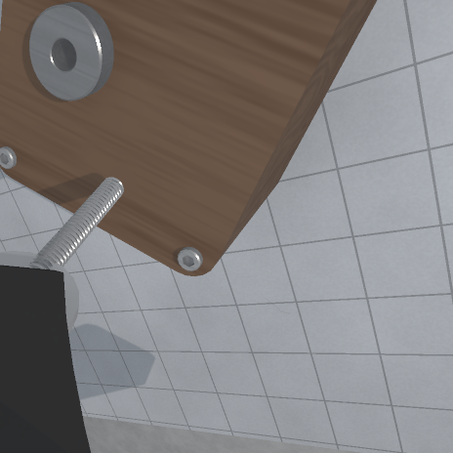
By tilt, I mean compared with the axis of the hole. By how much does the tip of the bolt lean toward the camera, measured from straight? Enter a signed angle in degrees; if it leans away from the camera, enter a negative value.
-2°

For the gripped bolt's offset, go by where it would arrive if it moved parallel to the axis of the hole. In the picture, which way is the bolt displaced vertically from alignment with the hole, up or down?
Down

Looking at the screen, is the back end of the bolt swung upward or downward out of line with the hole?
downward

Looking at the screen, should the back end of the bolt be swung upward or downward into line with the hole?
upward
